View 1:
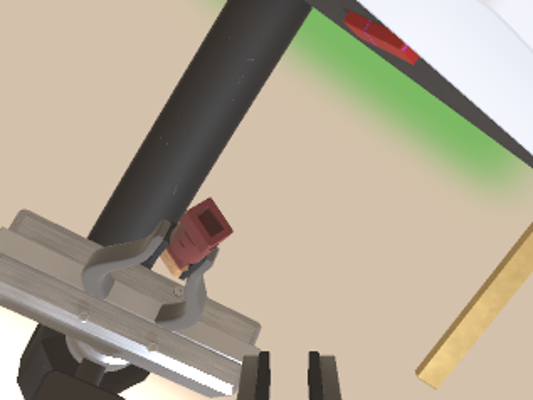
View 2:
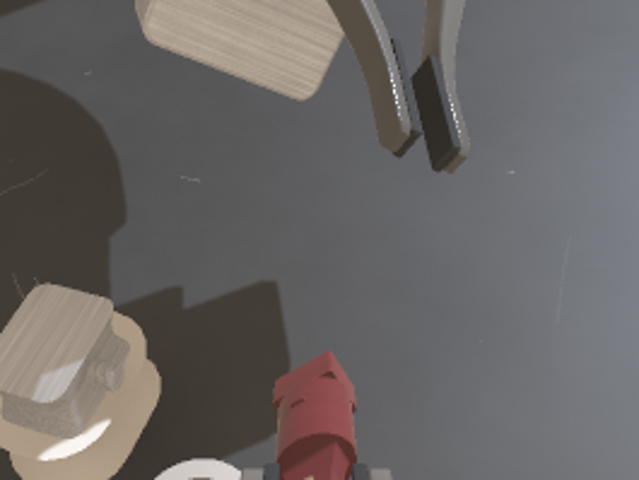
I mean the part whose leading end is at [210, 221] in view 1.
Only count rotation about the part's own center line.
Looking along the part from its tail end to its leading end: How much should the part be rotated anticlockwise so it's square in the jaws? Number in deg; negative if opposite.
-31

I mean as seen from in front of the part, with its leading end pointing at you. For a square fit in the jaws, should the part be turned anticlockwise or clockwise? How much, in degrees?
31° anticlockwise

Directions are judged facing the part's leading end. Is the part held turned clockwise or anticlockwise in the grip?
clockwise
